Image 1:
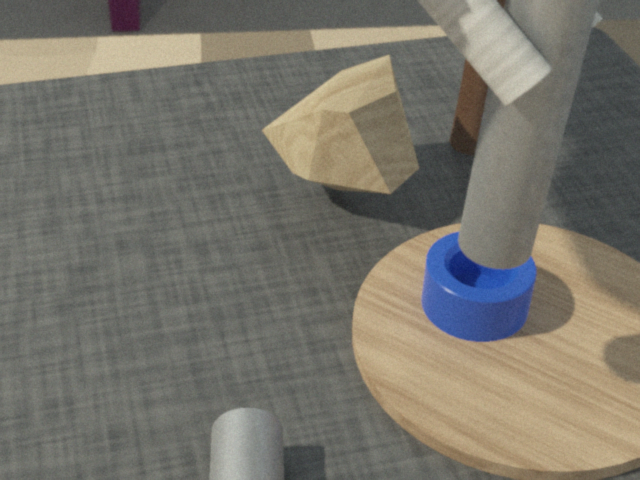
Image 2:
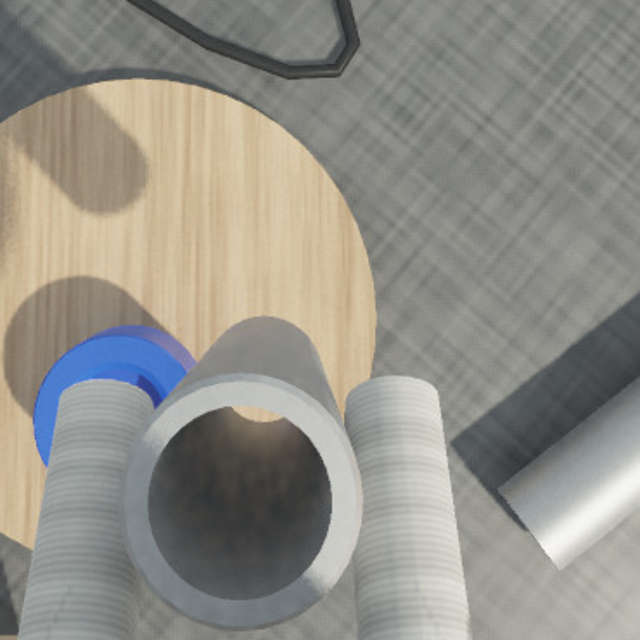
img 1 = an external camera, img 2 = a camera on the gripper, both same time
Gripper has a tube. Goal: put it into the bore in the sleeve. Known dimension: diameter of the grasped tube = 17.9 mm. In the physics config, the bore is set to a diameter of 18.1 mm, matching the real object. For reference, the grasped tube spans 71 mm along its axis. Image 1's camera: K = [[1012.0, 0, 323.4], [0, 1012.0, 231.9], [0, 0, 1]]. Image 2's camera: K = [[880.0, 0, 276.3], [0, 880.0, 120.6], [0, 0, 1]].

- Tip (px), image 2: x=264, y=376
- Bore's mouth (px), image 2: x=116, y=419
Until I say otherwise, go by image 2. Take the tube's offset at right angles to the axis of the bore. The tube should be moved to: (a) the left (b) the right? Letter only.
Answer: a
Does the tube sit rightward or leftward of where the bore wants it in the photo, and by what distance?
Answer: Rightward, 29 mm
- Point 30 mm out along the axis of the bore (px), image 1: x=495, y=179
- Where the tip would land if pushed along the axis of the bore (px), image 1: x=477, y=342
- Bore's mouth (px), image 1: x=481, y=263
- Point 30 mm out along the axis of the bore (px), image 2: x=79, y=462
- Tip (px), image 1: x=495, y=244
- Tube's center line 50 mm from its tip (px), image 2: x=251, y=442
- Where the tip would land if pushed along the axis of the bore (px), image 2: x=268, y=345
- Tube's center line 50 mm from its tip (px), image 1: x=536, y=65
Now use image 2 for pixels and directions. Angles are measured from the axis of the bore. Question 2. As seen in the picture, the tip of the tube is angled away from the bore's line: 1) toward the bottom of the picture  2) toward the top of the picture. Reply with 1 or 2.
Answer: 1
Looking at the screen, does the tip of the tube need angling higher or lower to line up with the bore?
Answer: Higher
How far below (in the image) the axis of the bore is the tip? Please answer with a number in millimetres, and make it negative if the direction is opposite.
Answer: -14
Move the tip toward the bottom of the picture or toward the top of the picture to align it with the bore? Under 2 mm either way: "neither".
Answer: Down
